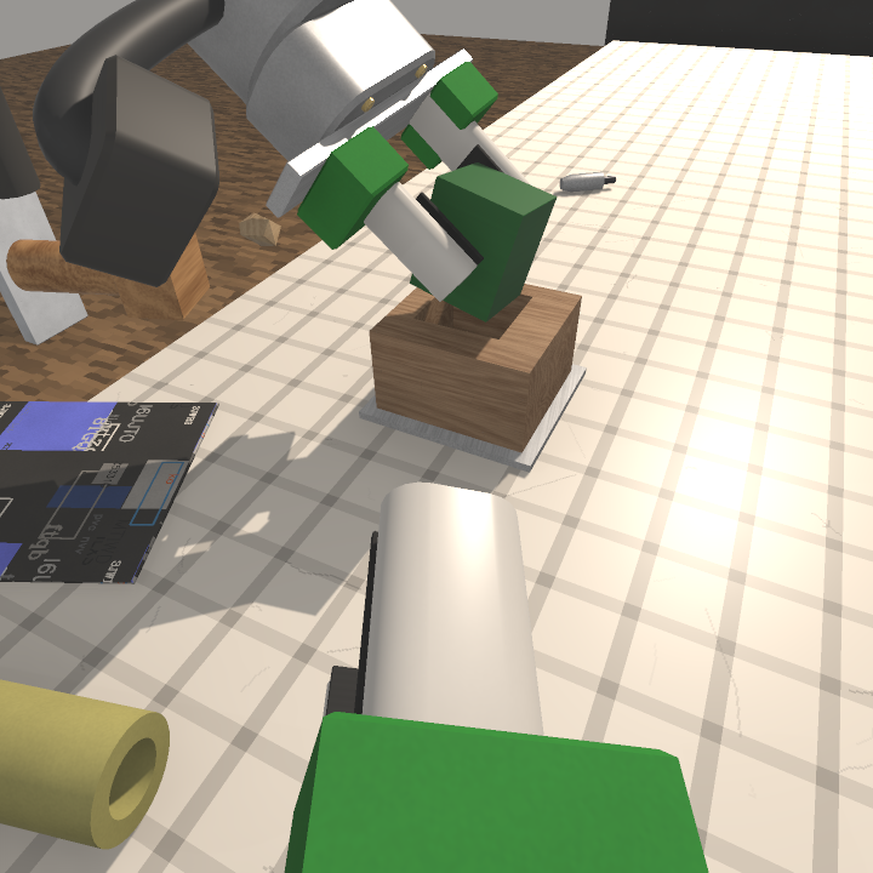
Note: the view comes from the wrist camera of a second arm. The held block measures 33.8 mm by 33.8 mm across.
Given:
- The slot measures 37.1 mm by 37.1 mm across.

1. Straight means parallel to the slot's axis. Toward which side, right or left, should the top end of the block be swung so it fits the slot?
left
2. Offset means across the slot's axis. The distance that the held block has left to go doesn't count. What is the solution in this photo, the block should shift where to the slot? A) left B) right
B
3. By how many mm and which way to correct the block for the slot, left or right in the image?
3 mm right
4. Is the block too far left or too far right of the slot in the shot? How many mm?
Left, 3 mm
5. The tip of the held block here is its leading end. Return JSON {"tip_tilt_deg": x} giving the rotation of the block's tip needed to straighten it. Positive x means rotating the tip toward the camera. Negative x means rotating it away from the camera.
{"tip_tilt_deg": -2}
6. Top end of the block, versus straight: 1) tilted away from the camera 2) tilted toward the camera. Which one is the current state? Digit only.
1
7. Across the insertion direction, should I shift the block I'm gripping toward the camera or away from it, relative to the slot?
I should shift it away from the camera.
